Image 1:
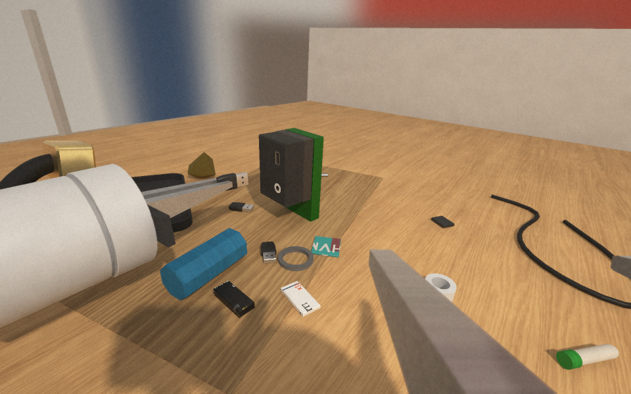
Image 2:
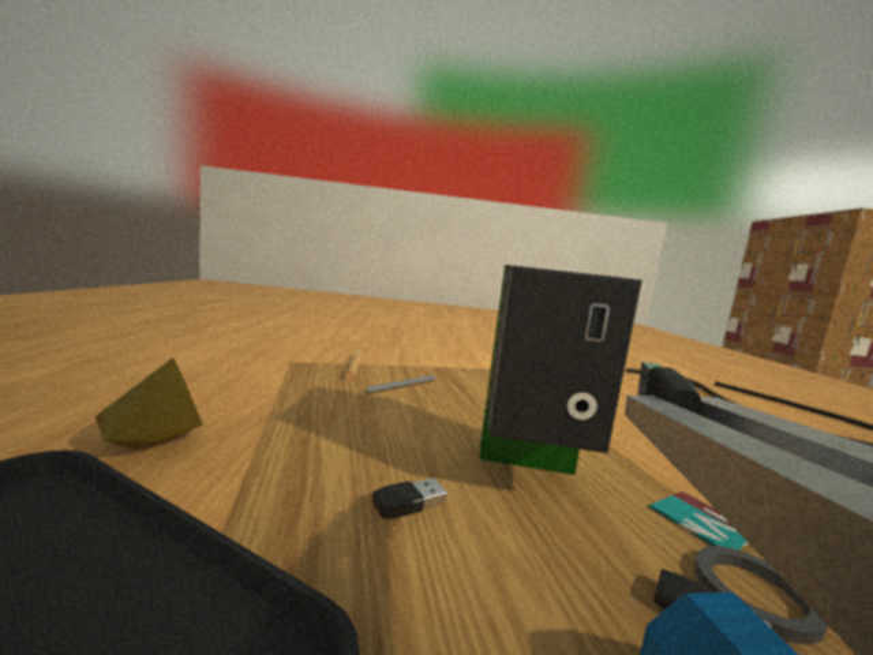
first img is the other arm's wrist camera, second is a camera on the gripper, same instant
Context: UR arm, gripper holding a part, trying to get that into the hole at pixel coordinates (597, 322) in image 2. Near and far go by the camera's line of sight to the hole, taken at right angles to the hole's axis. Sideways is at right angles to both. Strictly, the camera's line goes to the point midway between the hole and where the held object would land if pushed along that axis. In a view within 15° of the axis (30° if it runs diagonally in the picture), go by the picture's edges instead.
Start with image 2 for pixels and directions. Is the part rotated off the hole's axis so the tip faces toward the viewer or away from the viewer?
Away

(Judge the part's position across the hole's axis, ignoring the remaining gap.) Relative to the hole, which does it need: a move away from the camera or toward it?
toward

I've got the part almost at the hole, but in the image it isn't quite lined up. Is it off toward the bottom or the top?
bottom

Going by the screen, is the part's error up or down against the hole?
The error is down on the screen.
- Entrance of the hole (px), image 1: (277, 158)
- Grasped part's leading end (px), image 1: (247, 178)
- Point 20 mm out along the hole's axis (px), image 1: (261, 162)
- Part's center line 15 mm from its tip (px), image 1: (232, 181)
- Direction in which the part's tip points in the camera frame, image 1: [0.82, -0.22, 0.54]
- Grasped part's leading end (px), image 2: (647, 382)
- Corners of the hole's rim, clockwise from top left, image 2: (593, 305), (606, 307), (601, 339), (587, 337)
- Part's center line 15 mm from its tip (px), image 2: (662, 398)
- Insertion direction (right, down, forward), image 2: [0.12, -0.15, 0.98]
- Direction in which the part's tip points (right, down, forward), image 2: [0.27, -0.14, 0.95]
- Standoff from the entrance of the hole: 40.7 mm
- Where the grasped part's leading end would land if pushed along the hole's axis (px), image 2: (603, 352)
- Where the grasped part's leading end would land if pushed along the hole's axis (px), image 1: (280, 169)
